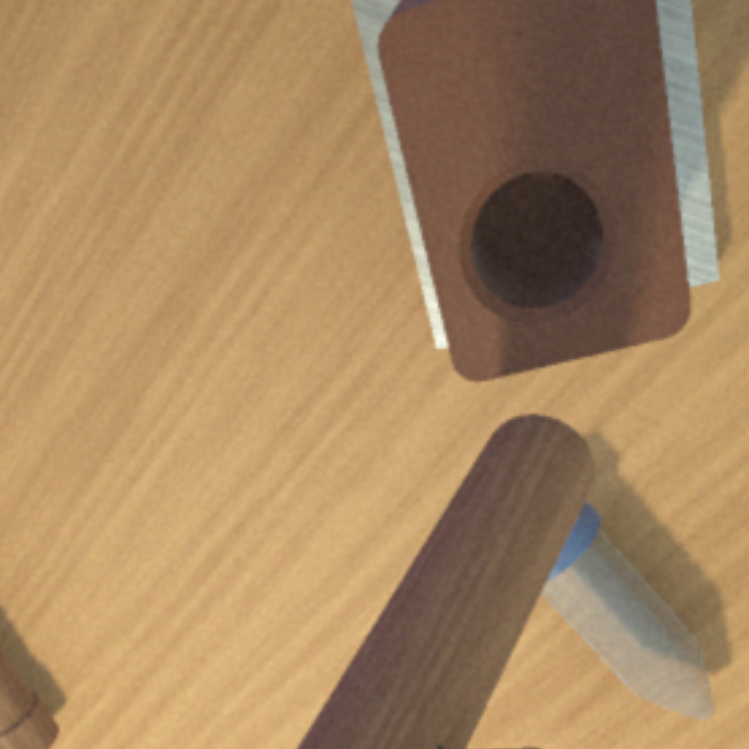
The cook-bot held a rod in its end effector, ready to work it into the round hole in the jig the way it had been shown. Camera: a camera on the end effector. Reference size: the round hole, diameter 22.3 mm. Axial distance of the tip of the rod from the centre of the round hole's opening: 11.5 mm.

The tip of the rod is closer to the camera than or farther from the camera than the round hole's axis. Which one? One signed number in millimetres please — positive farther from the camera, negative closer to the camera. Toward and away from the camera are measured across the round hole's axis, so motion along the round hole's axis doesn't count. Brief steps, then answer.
Leading end at (538, 466), round hole at (536, 246)
Gap along the axis ≈ 11.5 mm
Pushed straight in, it lands at (538, 440)
Its miss has a component of 193.8 px farther from the camera
Scale that way ≈ 5.58 px/mm
Offset = 193.8 / 5.58 = 34.7 mm
So: 34.7

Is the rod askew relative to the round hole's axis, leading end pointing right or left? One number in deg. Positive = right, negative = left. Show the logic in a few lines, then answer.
Leading end at (538, 466)
50 mm back along its center line: (447, 632)
If it were straight, that would be at (540, 613)
The difference has a component of 94.6 px left
At about 6.7 px/mm, that's 94.6 / 6.7 = 14.1 mm
Its back end leans asin(14.1 / 50) = 16° that way, so its leading end points right
So: 16

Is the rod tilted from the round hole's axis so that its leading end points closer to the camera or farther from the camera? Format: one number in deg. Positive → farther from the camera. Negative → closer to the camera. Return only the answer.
-5
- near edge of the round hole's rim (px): (535, 175)
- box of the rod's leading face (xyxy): [484, 414, 595, 515]
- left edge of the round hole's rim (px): (470, 251)
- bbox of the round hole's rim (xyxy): [470, 175, 603, 312]
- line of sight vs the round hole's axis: 15°
